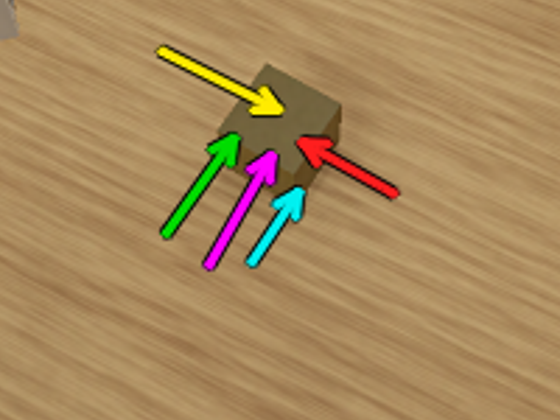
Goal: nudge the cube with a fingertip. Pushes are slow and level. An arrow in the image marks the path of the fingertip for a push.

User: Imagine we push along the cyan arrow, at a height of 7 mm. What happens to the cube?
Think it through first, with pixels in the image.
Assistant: The push goes from (251, 262) to (298, 192).
In the image, it goes mostly up.
The center of mass is at (281, 135). Projected to the push's height, it's at (281, 144).
The push's line passes right of the center of mass.
Pushing up, right of the center of mass, turns it counterclockwise.
Answer: It slides, and turns counterclockwise by about 30° (seen from above).
